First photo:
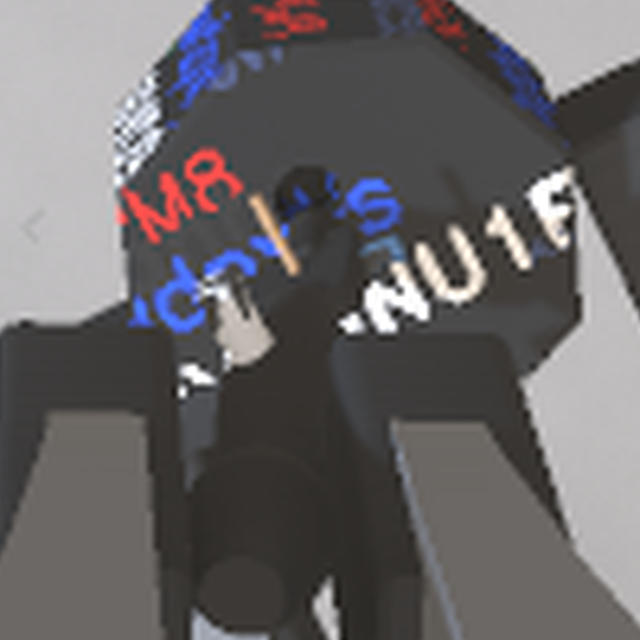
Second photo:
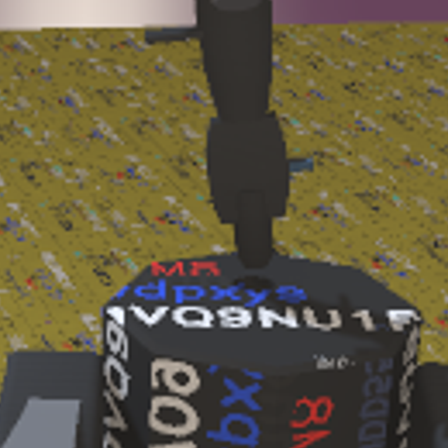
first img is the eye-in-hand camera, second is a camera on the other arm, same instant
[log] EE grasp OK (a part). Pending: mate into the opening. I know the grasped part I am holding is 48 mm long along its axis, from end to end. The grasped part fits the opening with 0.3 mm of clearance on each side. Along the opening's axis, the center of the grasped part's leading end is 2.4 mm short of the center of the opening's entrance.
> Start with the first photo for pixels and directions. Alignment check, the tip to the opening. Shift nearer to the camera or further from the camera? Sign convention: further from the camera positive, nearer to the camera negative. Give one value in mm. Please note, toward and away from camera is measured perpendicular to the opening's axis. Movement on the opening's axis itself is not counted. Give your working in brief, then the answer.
The first photo: tip at (319, 228), opening at (307, 197)
The second photo: tip at (256, 265), opening at (254, 284)
Let g be the gap along the axis, d the offset away from the first photo's camera, and s the offset to the right in the first photo
s ≈ 0.3 mm
In the first photo it looks 1.9 mm out along the axis: 0.34 g + 0.94 d = 1.9
In the second photo it looks 1.8 mm out along the axis: 0.93 g - 0.36 d - 0.07 s = 1.8
Solving: g = 2.4 mm, d = 1.2 mm
Final answer: -1.2

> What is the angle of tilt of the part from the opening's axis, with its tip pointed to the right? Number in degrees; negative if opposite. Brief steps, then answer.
Tip at (319, 228)
30 mm back along its center line: (275, 437)
If it were straight, that would be at (357, 426)
The difference has a component of 82.6 px to the left
At about 19.21 px/mm, that's 82.6 / 19.21 = 4.3 mm
Its tail end leans asin(4.3 / 30) = 8° that way, so its tip points to the right
Final answer: 8
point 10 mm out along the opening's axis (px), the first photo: (318, 255)
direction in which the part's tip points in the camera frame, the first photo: [0.11, -0.38, 0.92]
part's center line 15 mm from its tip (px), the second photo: (242, 110)
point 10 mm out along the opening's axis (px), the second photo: (260, 184)
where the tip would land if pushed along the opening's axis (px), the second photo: (254, 288)
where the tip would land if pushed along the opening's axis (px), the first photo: (316, 214)
